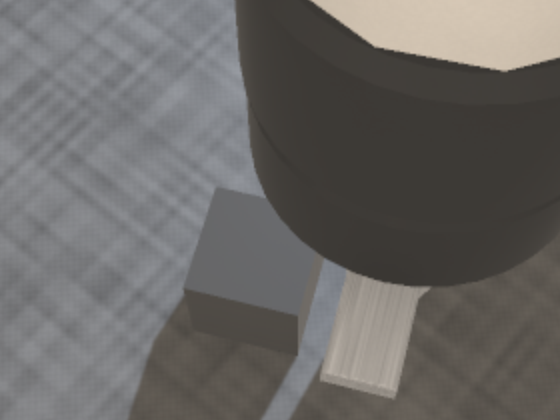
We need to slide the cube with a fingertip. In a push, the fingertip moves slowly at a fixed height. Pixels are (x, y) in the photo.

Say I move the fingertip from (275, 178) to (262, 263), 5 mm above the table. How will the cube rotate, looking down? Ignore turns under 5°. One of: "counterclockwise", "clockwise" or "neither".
neither
